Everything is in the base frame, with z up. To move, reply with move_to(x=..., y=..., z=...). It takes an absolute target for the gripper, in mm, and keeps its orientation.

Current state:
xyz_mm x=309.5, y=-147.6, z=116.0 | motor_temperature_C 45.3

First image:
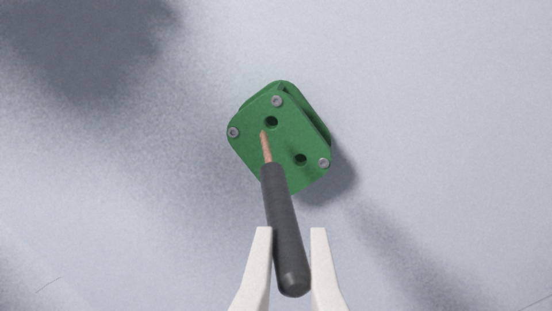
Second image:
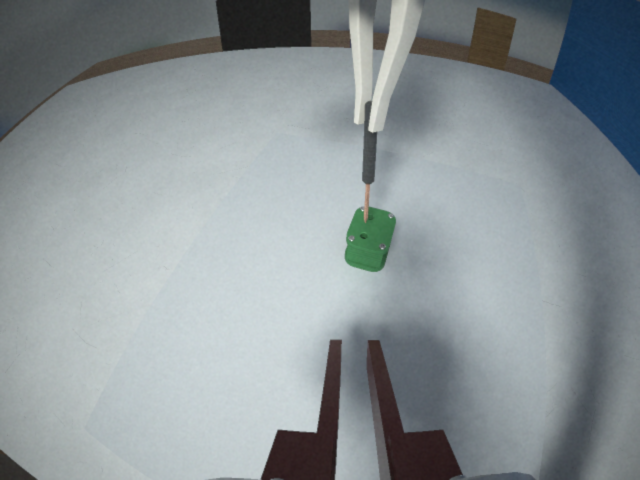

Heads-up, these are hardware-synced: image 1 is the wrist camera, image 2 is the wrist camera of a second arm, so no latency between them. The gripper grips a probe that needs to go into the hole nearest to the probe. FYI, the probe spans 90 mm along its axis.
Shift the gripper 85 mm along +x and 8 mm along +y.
move_to(x=394.5, y=-139.6, z=116.0)
